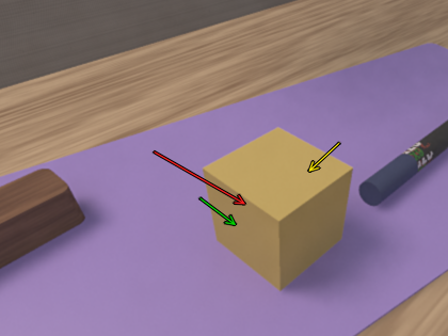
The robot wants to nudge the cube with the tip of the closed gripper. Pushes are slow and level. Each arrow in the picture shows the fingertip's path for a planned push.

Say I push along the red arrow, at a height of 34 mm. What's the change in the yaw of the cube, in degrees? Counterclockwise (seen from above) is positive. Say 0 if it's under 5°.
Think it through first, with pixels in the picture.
The push goes from (154, 152) to (244, 203).
In the picture, it goes mostly right.
The center of mass is at (279, 207). Projected to the push's height, it's at (278, 192).
The push's line passes below the center of mass.
Pushing right, below the center of mass, turns it counterclockwise.
Answer: 33
